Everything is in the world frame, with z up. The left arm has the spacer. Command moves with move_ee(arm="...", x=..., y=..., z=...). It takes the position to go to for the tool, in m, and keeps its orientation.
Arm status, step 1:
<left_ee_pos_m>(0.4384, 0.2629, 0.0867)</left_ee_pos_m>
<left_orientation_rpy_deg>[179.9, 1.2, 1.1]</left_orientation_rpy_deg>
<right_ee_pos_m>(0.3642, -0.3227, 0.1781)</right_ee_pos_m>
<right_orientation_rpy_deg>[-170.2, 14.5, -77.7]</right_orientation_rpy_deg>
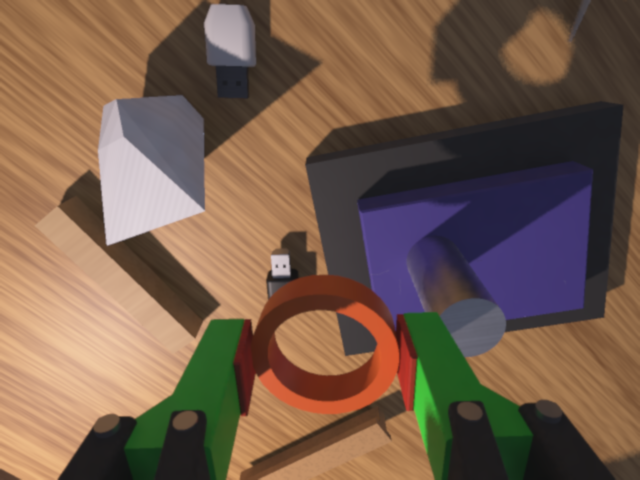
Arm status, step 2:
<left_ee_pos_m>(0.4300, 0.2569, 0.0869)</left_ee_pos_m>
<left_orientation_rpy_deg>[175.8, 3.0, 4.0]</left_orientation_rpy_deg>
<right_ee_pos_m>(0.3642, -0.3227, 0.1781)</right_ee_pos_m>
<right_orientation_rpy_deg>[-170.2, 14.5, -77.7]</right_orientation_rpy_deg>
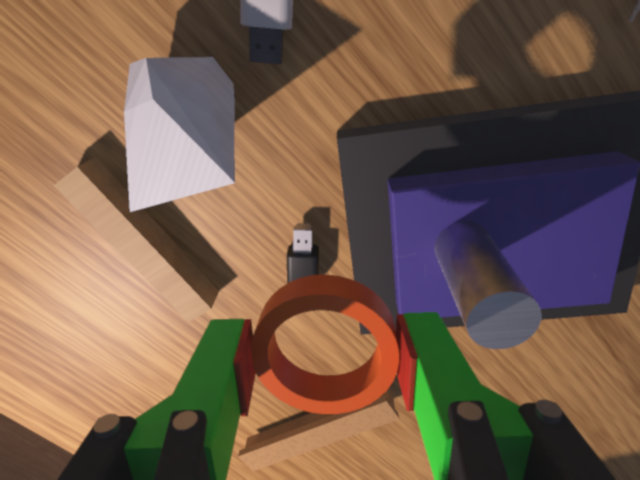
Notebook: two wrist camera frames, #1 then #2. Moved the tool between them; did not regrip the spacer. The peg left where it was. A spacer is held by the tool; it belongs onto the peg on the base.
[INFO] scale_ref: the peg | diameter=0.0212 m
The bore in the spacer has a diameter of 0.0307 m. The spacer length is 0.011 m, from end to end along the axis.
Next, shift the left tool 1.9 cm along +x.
move_ee(arm="left", x=0.4490, y=0.2569, z=0.0869)
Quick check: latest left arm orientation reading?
[175.8, 3.0, 4.0]
